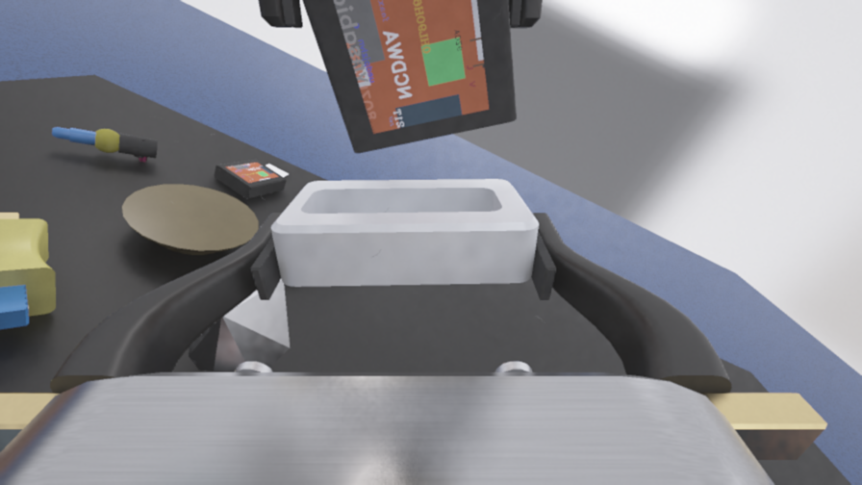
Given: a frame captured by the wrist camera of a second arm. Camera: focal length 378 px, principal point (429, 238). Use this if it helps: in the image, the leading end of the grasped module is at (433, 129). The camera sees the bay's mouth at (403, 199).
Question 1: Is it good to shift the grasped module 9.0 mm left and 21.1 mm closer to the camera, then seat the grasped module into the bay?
Not yet. Swing the grasped module's tail end 12° right and 9° farther from the camera, pivoting on its leading end. Then make that move, and guide it straight in.
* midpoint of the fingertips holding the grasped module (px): (404, 27)
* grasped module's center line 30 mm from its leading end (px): (410, 18)
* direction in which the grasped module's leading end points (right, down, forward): [0.20, 0.79, 0.57]
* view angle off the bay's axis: 70°
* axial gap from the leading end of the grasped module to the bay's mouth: 14.9 mm
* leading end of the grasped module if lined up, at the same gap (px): (401, 144)
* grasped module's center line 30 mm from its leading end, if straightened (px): (433, 15)
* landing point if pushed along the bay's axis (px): (433, 176)
